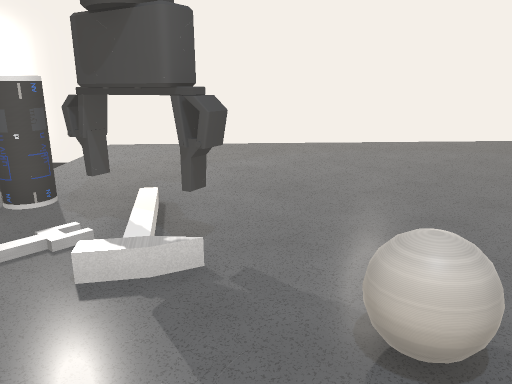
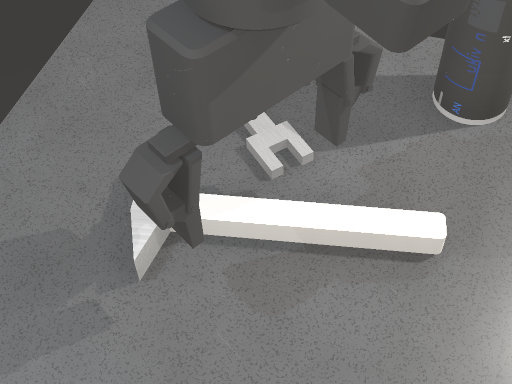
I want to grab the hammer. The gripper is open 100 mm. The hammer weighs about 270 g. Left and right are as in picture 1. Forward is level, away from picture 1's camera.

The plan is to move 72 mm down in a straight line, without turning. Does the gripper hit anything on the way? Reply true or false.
true
